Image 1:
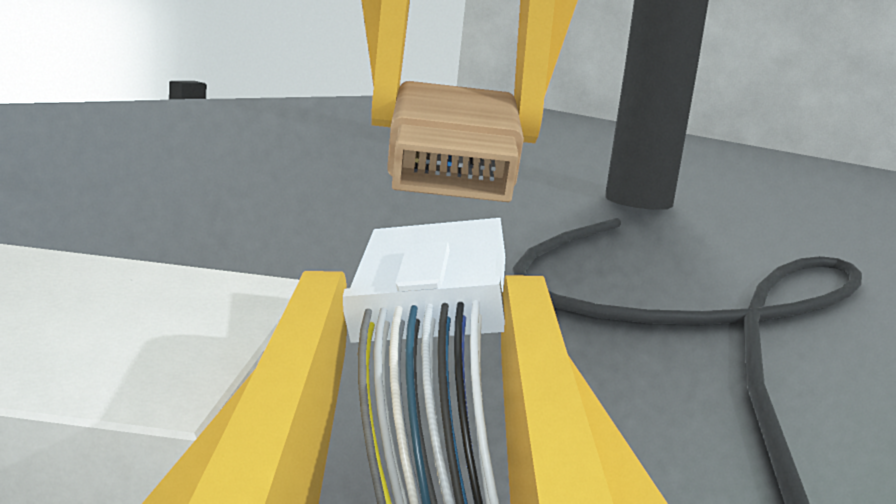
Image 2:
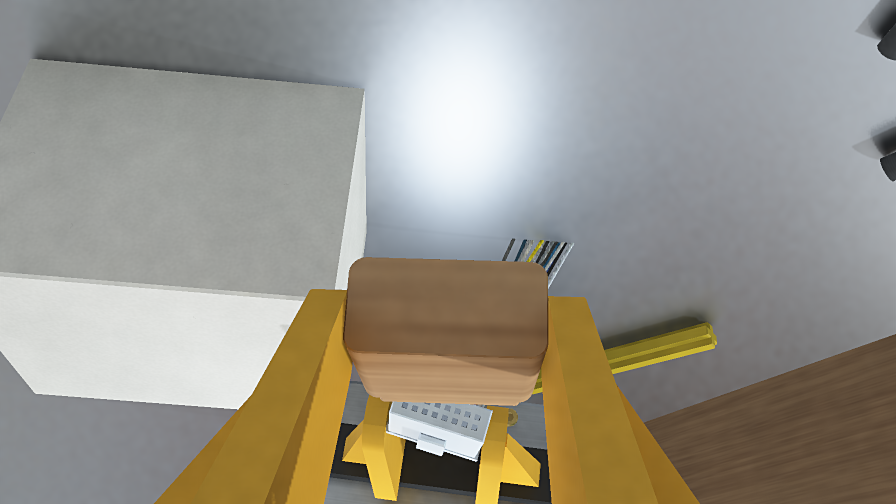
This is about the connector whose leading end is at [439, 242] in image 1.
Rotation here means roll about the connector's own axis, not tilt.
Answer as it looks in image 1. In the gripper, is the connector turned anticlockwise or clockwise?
anticlockwise
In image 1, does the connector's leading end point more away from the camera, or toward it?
away
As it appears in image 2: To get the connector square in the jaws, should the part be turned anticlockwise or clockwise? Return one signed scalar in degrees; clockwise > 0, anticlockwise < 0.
-9
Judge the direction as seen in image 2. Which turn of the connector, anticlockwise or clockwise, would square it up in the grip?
anticlockwise
